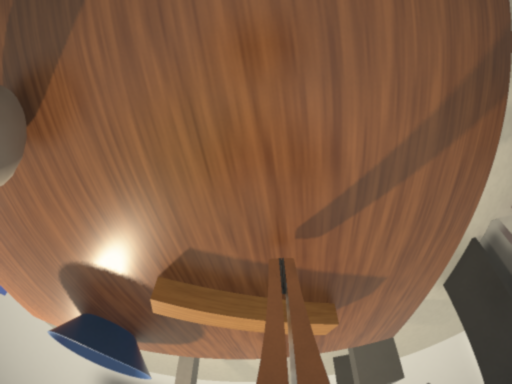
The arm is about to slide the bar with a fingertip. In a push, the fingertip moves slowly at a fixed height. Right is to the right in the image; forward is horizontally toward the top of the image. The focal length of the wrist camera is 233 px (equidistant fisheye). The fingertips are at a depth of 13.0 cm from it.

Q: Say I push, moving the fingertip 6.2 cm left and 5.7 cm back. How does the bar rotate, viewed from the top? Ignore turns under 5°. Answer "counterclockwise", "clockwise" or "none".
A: counterclockwise

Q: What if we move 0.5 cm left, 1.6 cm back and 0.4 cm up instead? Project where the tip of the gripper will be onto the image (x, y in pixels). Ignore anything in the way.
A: [271, 282]

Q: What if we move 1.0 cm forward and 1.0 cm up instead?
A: [283, 264]

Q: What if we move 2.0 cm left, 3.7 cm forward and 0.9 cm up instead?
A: [242, 224]
